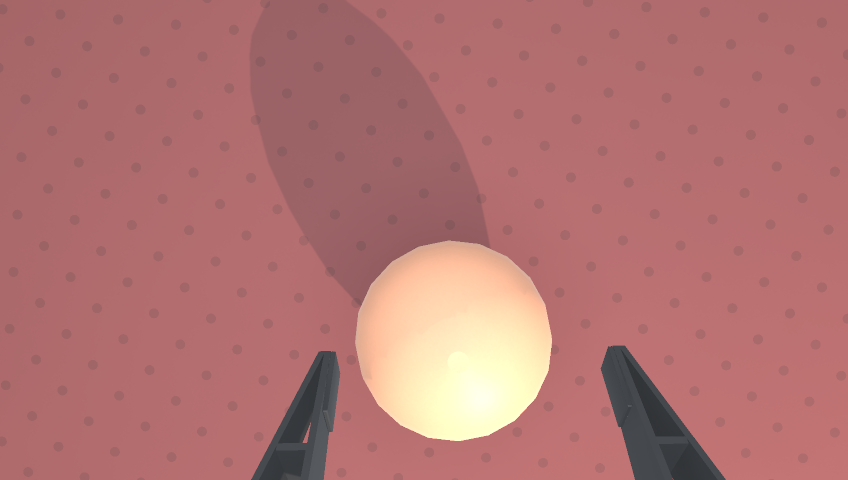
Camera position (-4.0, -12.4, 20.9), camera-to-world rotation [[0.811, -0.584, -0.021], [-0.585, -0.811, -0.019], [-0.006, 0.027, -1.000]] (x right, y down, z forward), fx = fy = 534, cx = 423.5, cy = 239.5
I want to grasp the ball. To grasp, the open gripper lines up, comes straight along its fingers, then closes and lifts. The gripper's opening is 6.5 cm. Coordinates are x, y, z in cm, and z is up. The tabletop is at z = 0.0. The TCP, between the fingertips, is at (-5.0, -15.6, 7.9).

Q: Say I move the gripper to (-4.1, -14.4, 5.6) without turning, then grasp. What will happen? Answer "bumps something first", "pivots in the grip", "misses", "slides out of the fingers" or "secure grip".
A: slides out of the fingers

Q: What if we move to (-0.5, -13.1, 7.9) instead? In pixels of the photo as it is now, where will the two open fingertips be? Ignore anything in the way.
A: (428, 168) and (697, 162)

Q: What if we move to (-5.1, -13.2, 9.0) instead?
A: (263, 287) and (554, 282)
